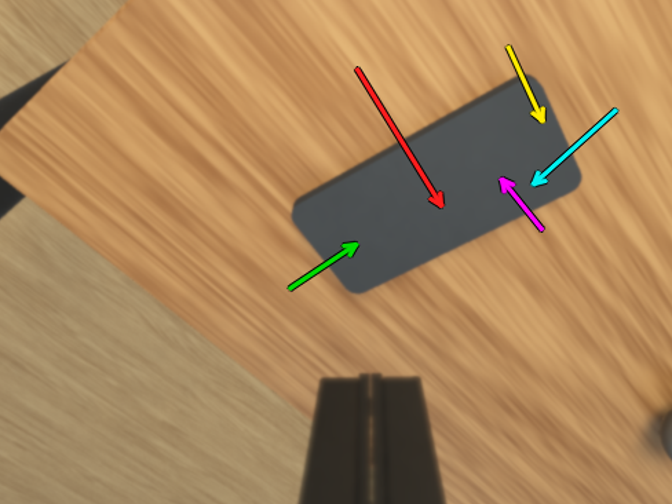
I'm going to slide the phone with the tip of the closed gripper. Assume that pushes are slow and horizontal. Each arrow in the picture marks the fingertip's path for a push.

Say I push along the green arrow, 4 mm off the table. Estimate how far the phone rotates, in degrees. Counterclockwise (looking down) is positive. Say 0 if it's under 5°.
0
